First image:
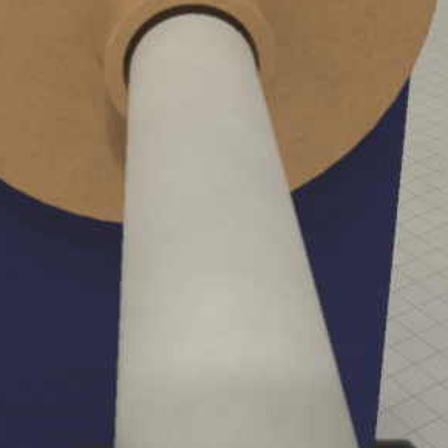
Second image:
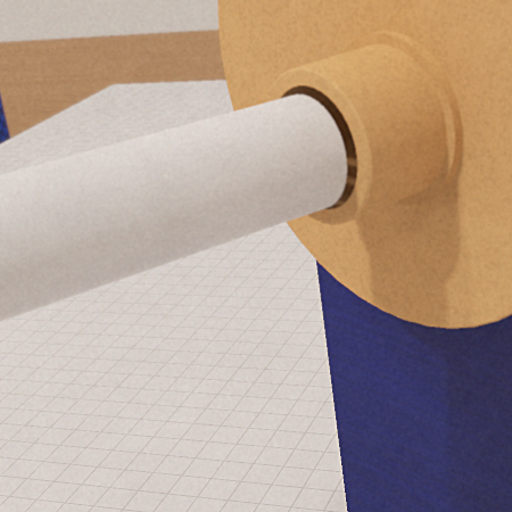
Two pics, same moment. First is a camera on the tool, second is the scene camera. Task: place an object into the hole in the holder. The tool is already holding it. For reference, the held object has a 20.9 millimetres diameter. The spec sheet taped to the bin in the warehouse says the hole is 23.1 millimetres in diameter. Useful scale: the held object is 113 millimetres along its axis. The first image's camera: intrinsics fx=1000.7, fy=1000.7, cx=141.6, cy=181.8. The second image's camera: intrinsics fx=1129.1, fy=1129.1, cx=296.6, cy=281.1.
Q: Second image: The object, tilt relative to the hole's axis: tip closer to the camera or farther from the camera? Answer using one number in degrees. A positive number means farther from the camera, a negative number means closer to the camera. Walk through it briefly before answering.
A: If it were straight, the object would be seen about 53° from end-on
It's seen about 54° from end-on
Its back end leans 54 - 53 = 1° farther from the camera, so its tip points closer to the camera
Answer: -1
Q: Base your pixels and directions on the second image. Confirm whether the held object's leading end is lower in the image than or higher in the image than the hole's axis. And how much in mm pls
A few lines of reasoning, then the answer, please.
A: Tip at (308, 152), hole at (313, 148)
Gap along the axis ≈ 1.4 mm
Pushed straight in, it lands at (314, 150)
Its miss has a component of 2.0 px down in the image
Scale that way ≈ 5.58 px/mm
Offset = 2.0 / 5.58 = 0.4 mm
Answer: Lower, 0.4 mm
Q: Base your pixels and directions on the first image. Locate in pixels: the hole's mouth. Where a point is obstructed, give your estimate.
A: (191, 69)
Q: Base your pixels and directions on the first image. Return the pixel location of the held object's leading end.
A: (192, 74)
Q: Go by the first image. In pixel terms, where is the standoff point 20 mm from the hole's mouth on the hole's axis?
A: (200, 121)
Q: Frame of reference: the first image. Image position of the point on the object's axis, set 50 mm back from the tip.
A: (209, 225)
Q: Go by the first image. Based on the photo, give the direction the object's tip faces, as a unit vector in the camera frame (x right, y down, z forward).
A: [0.00, -0.46, 0.89]
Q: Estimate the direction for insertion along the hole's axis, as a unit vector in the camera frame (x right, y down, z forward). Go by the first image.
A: [-0.03, -0.49, 0.87]
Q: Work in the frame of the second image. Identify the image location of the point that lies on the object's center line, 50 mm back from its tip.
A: (59, 229)
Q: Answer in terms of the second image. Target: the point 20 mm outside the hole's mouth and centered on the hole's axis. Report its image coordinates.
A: (225, 180)
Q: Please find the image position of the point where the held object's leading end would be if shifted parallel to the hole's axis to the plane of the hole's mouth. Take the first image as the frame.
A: (191, 71)
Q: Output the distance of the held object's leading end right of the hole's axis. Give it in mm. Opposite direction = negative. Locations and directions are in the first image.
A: 0.1
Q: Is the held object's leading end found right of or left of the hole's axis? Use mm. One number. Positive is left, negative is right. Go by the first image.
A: -0.1
